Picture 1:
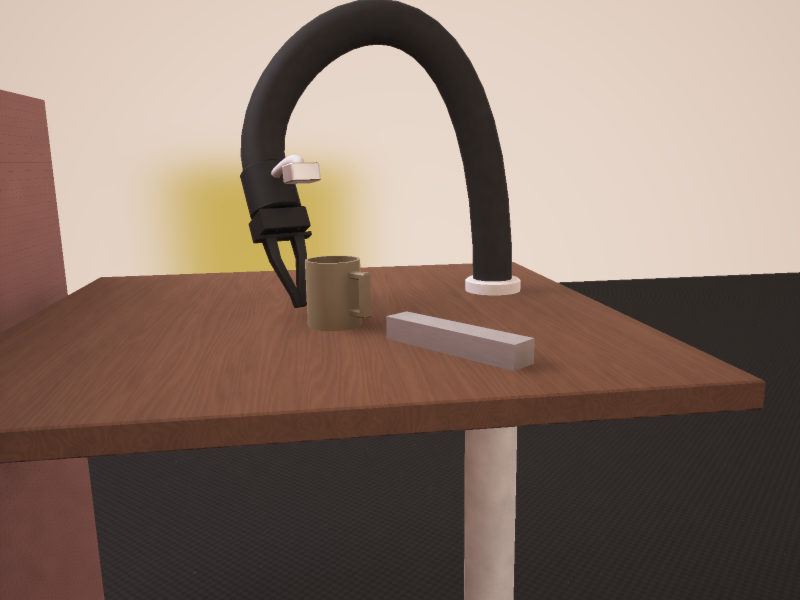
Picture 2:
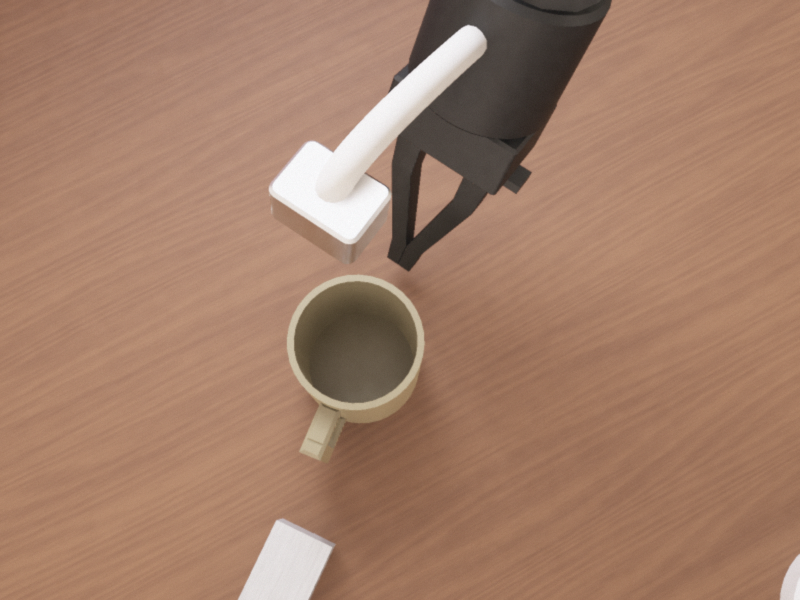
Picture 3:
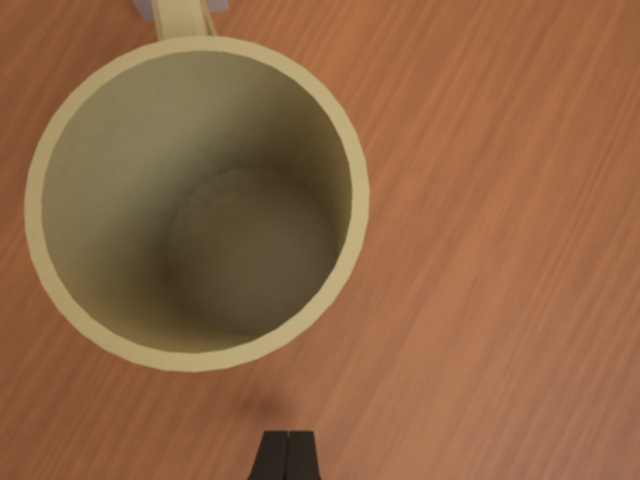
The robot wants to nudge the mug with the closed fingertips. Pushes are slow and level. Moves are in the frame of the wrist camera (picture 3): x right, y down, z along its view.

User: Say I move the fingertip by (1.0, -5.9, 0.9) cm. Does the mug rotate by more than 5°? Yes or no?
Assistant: Yes

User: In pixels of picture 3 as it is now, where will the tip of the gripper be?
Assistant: (320, 265)

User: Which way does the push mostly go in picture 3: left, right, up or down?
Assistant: up

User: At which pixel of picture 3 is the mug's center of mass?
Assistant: (234, 214)

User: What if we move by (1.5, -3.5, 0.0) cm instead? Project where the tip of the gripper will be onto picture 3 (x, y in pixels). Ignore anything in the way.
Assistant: (334, 339)

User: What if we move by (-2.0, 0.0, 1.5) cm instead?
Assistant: (238, 425)

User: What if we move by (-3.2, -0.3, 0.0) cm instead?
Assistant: (192, 433)
